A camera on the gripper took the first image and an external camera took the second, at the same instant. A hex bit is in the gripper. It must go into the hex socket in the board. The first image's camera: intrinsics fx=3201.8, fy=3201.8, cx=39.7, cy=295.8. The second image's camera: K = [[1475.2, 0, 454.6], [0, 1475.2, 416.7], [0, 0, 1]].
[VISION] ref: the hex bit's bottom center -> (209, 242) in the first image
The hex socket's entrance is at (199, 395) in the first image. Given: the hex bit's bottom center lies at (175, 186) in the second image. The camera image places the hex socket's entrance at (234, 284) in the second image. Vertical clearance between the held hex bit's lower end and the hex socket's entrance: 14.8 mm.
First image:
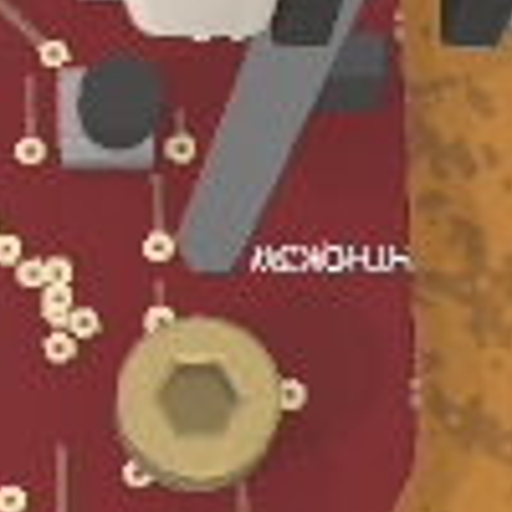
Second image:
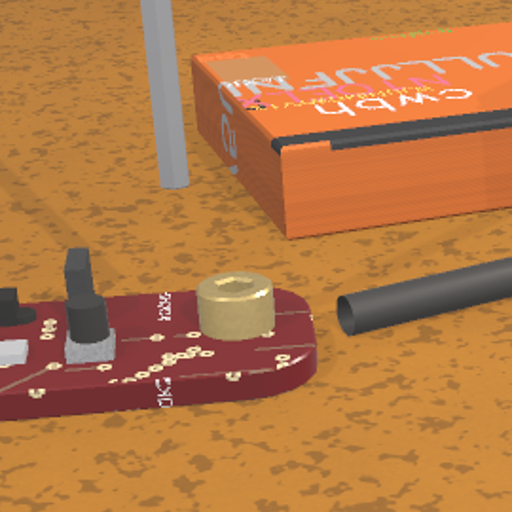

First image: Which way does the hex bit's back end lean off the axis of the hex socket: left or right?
Right
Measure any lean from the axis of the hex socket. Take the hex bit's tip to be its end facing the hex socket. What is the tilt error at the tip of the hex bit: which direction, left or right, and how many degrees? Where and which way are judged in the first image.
Left, 3°
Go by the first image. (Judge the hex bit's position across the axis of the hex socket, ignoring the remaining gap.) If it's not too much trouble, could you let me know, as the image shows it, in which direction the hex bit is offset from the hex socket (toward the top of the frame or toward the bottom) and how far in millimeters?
Toward the top of the frame, 6.6 mm
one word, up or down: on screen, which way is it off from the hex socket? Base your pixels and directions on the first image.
up
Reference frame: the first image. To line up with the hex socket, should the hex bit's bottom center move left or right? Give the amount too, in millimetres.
0.0 mm
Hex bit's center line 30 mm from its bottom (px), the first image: (268, 108)
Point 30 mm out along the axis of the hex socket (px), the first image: (226, 296)
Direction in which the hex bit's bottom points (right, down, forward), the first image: [-0.05, 0.21, 0.98]
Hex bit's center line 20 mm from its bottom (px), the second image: (159, 35)
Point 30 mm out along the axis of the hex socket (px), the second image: (214, 72)
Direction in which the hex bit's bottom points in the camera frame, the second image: [0.02, 0.91, 0.42]
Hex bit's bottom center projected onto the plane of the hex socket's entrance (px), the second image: (186, 287)
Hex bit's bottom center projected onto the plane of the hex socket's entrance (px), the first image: (197, 294)
